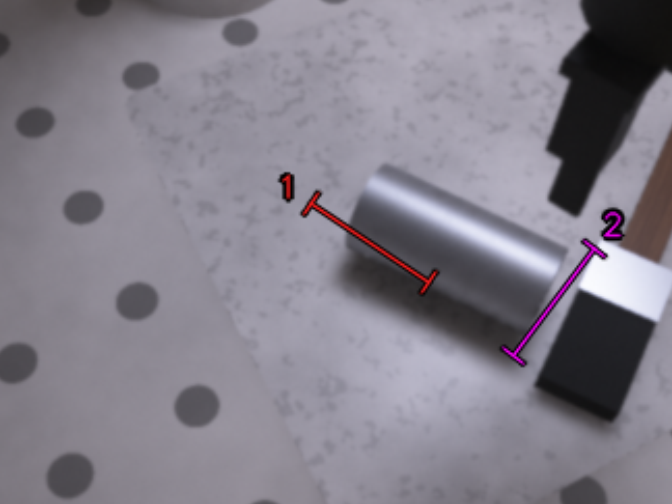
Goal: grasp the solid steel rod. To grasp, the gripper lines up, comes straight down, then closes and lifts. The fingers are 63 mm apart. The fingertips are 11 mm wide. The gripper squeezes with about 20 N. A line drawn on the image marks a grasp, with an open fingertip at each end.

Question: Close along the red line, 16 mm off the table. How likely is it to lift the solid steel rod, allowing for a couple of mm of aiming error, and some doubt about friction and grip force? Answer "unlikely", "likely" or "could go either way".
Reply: unlikely
